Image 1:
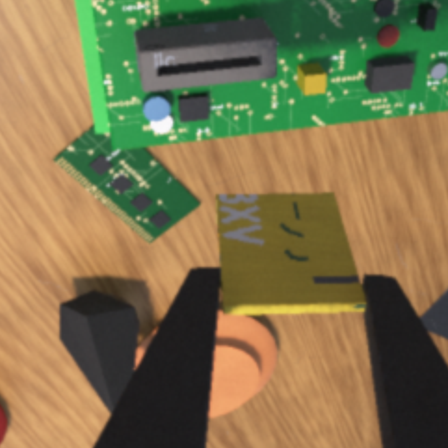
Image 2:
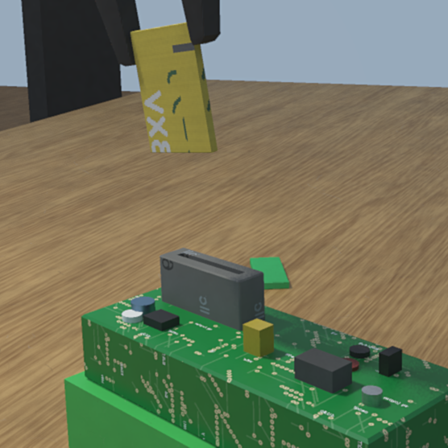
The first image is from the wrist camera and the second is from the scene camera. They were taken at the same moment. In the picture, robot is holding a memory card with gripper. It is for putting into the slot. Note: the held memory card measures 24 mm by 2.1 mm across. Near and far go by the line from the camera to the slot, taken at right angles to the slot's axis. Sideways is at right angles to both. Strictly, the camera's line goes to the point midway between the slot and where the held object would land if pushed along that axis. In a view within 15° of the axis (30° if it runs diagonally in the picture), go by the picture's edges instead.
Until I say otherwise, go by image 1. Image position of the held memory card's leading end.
(274, 197)
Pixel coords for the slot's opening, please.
(210, 65)
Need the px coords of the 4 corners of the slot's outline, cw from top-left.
(156, 66), (262, 55), (261, 65), (157, 76)
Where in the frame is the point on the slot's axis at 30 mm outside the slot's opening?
(236, 126)
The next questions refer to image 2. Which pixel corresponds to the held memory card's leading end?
(183, 151)
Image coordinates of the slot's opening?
(209, 263)
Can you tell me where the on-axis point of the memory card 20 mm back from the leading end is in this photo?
(170, 73)
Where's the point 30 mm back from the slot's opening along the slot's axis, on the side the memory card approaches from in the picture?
(206, 156)
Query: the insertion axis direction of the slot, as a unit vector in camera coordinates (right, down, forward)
[0.05, 0.98, 0.20]
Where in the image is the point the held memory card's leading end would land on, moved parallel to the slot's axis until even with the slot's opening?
(188, 282)
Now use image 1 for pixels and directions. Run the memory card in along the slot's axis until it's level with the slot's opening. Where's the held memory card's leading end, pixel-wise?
(239, 119)
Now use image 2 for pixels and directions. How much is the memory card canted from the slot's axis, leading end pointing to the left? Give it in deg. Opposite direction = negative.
-7
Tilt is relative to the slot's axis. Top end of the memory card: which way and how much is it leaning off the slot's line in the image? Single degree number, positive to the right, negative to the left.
-7°
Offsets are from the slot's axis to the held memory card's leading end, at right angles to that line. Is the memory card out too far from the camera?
No
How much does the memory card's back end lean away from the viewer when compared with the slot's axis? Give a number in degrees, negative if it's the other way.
4
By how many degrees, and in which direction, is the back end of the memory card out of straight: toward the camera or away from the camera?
4°, away from the camera
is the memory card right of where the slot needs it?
no
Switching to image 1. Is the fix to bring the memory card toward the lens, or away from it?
Toward the lens, 15.8 mm.
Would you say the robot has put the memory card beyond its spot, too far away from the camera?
Yes
